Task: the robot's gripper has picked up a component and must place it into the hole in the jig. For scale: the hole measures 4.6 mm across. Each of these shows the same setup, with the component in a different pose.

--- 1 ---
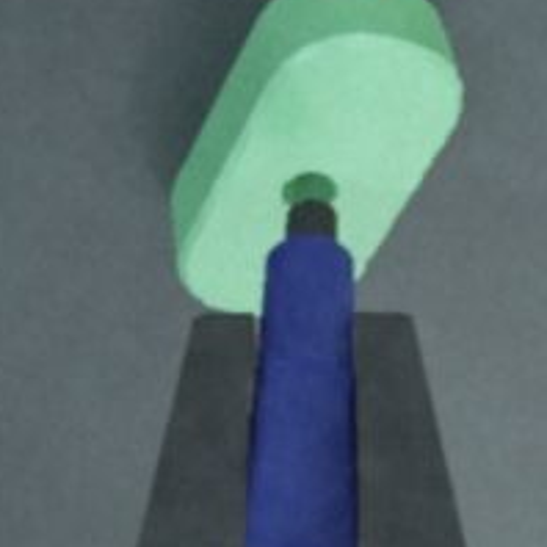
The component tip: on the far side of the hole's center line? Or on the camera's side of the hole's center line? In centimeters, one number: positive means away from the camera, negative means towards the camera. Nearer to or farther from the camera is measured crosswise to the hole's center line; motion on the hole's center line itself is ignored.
-0.17

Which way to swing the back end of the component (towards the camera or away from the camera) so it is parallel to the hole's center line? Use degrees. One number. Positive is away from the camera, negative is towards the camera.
1

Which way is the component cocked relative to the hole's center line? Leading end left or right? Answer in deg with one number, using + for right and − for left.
10
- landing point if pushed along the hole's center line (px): [305, 179]
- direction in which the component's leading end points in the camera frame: [-0.04, -0.69, 0.72]

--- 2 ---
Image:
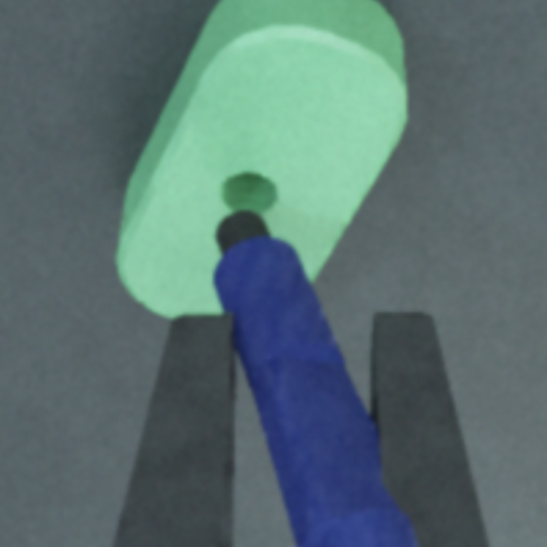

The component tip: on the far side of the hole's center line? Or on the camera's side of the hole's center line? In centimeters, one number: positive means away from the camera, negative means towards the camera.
0.10

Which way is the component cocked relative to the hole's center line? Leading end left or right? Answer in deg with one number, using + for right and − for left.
-16
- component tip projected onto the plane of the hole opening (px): [241, 204]
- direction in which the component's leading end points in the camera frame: [-0.35, -0.59, 0.73]

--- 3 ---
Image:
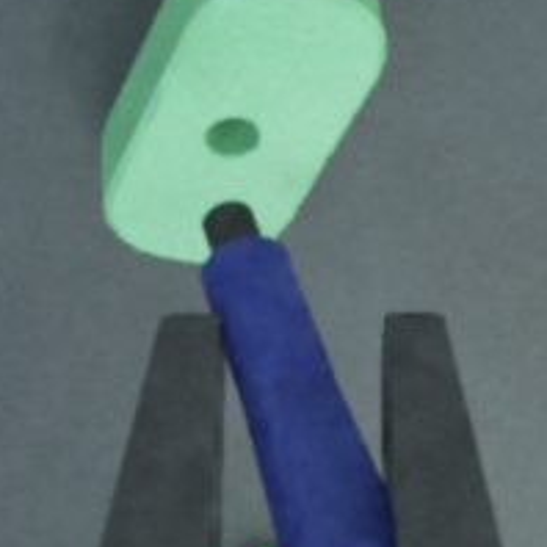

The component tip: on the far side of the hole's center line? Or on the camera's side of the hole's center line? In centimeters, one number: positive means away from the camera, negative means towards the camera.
0.07

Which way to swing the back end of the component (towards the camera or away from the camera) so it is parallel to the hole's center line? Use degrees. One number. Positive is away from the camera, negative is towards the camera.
0

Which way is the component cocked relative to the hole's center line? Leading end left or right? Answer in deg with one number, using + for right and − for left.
-11
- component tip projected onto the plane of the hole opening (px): [220, 145]
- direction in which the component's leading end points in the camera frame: [-0.35, -0.69, 0.63]

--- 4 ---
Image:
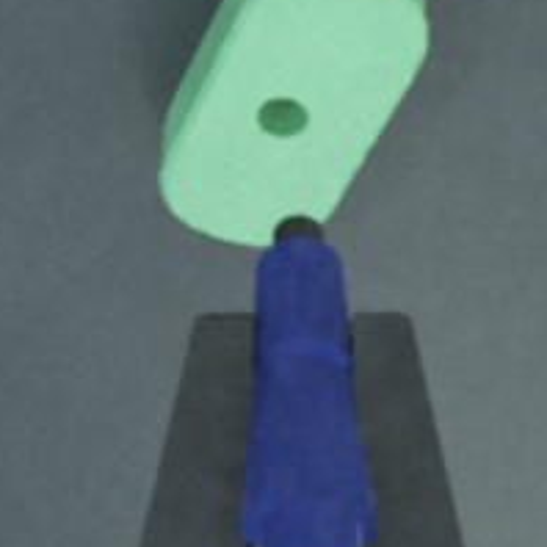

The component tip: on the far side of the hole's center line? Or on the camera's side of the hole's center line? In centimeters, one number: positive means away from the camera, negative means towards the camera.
-0.06

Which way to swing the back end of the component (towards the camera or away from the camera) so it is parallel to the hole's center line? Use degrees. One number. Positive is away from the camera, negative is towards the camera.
8

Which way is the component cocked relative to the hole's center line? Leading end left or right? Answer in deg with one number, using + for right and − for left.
-1
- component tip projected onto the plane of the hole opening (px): [296, 113]
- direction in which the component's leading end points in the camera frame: [-0.12, -0.54, 0.83]

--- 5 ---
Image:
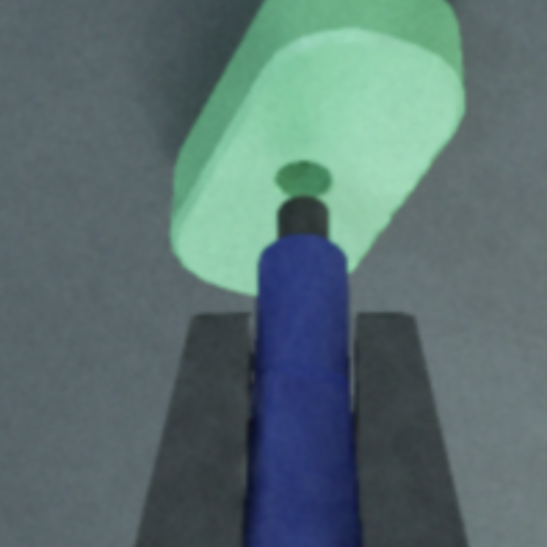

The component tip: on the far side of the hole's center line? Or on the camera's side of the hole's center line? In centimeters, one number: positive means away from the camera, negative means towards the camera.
0.00

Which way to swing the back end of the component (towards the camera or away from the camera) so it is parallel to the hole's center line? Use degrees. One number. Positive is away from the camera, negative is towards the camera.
0

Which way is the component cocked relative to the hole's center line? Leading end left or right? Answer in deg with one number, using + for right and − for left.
0
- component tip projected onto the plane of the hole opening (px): [303, 181]
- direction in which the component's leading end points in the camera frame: [-0.07, -0.74, 0.67]

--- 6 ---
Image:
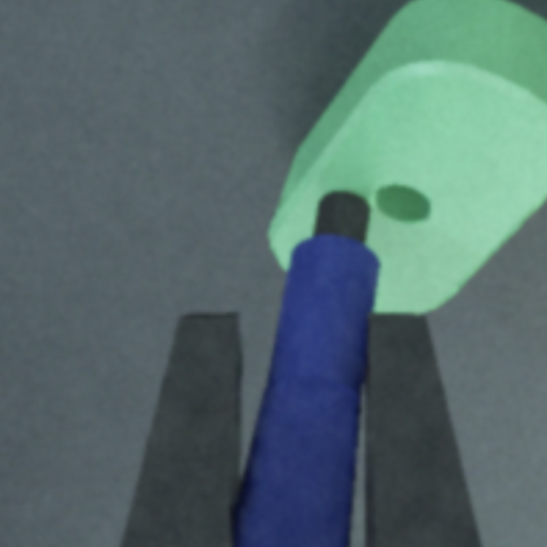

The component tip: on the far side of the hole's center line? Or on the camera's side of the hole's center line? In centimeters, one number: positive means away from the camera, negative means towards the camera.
0.11

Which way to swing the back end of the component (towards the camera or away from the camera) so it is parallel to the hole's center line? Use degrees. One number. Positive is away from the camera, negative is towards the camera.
-4

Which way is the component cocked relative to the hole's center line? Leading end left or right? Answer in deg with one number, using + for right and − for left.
-7
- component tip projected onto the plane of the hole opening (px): [347, 198]
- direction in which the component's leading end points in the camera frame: [0.09, -0.80, 0.60]

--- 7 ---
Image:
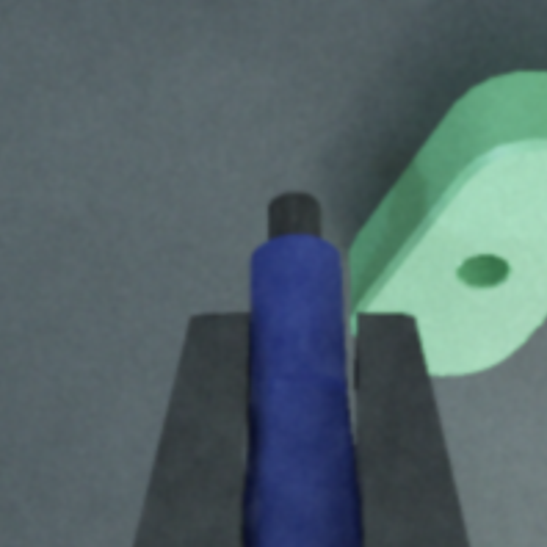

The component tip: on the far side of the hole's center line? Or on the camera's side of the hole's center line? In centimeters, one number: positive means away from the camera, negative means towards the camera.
-1.21

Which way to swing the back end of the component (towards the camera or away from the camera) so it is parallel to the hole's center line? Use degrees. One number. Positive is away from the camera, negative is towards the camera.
-4

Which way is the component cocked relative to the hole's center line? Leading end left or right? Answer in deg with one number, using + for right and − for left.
-1
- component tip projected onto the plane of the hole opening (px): [294, 187]
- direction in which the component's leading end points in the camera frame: [-0.09, -0.78, 0.62]

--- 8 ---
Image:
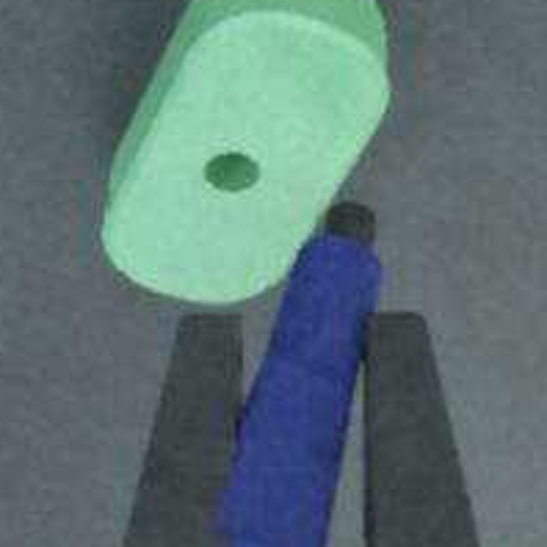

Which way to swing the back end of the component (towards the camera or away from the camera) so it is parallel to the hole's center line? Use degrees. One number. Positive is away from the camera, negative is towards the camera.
-2

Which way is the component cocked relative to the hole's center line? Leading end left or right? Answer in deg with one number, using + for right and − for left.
13
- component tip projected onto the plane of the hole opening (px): [351, 174]
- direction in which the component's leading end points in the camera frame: [0.15, -0.67, 0.73]
